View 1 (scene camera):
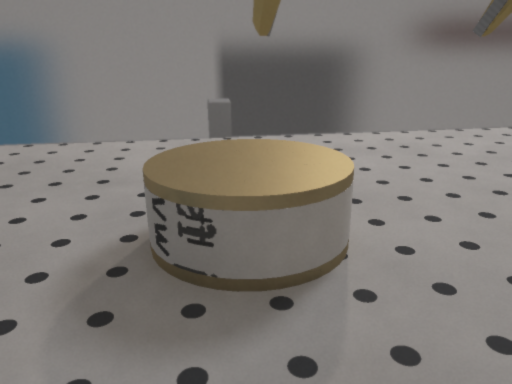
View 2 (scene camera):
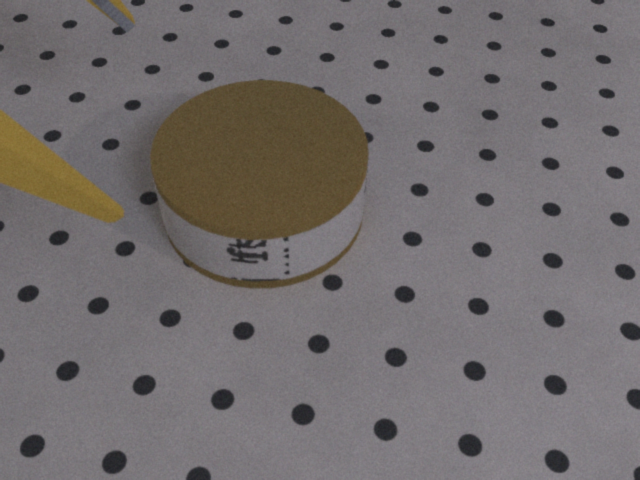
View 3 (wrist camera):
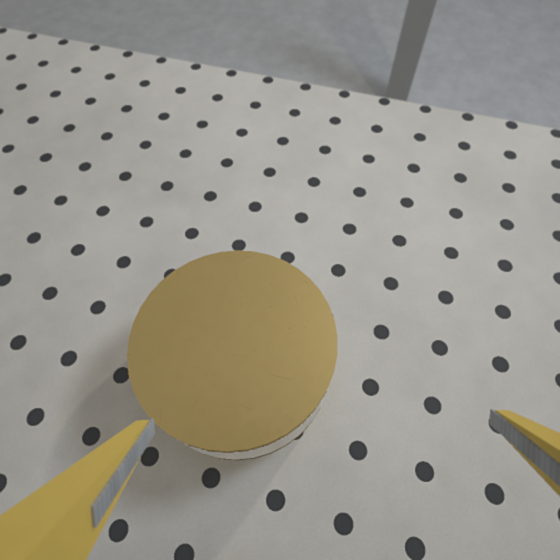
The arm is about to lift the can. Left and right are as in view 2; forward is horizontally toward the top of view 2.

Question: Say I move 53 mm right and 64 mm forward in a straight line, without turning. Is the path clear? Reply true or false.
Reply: true
